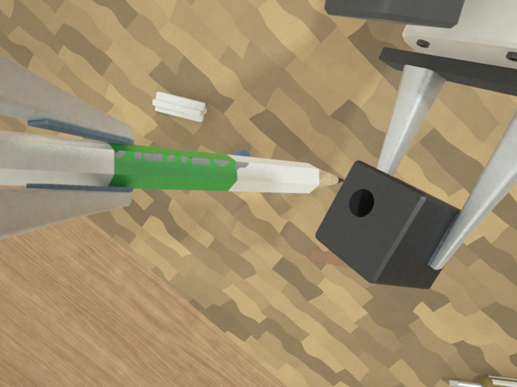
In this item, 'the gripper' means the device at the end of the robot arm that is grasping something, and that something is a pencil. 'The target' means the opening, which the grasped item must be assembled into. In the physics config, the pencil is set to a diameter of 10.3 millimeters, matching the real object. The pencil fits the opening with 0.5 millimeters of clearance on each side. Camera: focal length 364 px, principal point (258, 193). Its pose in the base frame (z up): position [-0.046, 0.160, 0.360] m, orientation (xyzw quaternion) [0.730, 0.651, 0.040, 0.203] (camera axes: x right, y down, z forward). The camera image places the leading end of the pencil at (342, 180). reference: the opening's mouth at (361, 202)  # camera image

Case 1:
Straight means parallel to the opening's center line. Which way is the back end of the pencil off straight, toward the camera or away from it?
Toward the camera, by 4°.
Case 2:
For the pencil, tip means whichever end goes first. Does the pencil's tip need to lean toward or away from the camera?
It needs to lean toward the camera.
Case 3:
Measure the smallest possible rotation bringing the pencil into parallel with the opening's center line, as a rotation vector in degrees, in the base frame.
[2, -9, -6]
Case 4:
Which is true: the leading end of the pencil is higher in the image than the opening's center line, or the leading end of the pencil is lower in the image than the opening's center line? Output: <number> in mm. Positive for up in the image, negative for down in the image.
6
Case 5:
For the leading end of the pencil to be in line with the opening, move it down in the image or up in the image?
down
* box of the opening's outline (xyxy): [348, 188, 374, 217]
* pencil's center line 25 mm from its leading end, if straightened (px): (297, 162)
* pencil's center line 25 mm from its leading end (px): (296, 177)
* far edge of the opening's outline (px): (350, 198)
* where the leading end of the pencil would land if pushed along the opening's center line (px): (360, 187)
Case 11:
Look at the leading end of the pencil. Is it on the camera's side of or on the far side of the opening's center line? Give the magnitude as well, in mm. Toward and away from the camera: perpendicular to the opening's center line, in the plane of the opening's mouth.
3 mm to the far side
